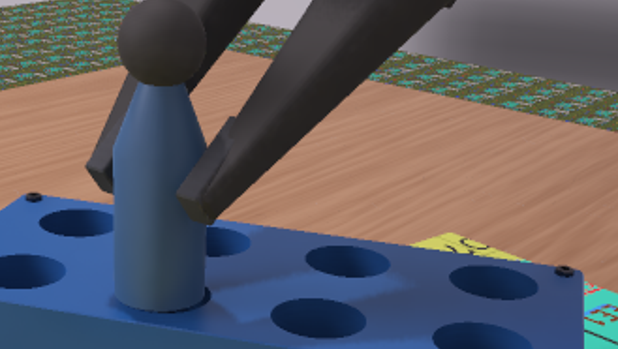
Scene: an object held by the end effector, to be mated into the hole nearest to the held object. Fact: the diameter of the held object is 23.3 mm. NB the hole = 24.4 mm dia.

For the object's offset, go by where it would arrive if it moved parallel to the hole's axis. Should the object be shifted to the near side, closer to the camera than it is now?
No
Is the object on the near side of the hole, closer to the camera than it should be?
Yes
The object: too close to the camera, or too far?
Too close
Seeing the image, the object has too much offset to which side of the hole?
The left
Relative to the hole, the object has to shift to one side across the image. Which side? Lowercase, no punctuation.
right
